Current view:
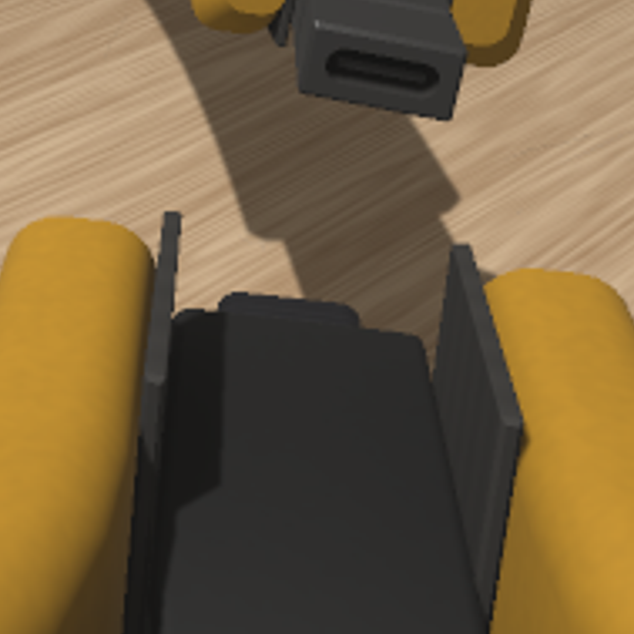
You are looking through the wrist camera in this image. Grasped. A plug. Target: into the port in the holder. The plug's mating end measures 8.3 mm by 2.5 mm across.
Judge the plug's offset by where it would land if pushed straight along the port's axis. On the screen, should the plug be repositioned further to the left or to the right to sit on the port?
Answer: It should be repositioned further to the right.
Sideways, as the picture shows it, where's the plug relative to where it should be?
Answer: Too far left
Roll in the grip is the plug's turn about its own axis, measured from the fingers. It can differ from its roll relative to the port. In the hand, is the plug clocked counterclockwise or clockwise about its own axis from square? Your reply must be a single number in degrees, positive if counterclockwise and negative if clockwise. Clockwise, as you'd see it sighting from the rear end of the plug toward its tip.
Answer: 0
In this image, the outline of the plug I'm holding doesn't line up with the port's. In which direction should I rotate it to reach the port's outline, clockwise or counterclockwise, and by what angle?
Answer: Clockwise, 6°.
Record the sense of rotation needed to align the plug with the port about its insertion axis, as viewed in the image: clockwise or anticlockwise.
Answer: clockwise
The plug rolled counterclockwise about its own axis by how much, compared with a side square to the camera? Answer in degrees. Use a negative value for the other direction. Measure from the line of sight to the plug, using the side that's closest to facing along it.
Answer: -8
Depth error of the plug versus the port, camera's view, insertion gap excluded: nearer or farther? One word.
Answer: farther
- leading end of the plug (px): [288, 314]
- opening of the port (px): [382, 73]
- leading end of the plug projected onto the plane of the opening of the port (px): [278, 128]
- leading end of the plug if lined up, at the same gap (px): [424, 247]
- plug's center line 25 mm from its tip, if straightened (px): [303, 616]
